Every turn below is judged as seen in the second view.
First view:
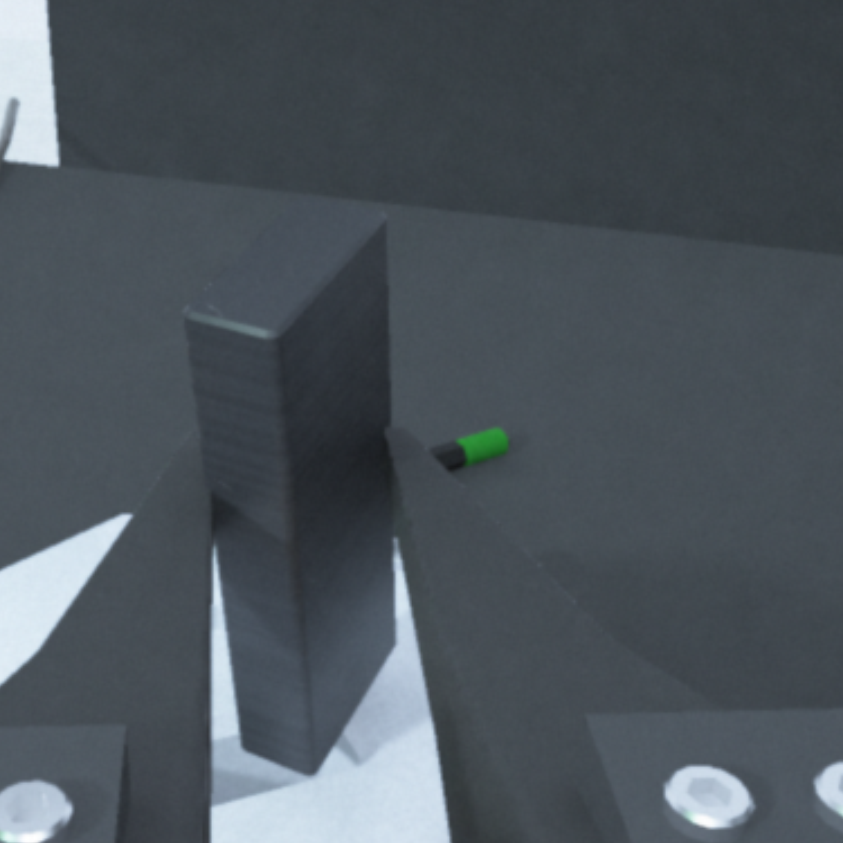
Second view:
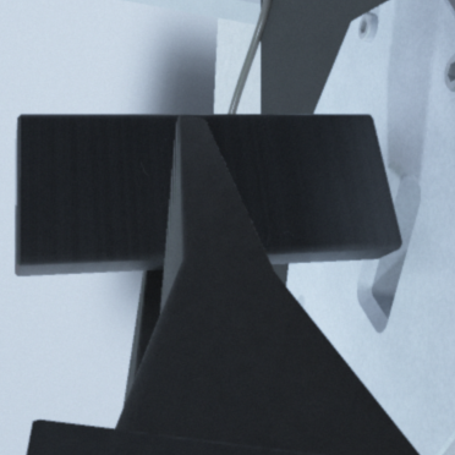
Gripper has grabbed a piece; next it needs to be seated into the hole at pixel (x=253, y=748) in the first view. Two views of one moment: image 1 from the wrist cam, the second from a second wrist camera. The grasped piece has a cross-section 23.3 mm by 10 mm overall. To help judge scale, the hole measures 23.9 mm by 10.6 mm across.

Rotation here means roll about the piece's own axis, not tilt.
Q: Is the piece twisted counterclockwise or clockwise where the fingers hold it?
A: clockwise

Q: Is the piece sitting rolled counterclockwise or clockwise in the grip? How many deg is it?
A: clockwise, 31°

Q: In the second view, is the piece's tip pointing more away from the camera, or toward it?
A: away
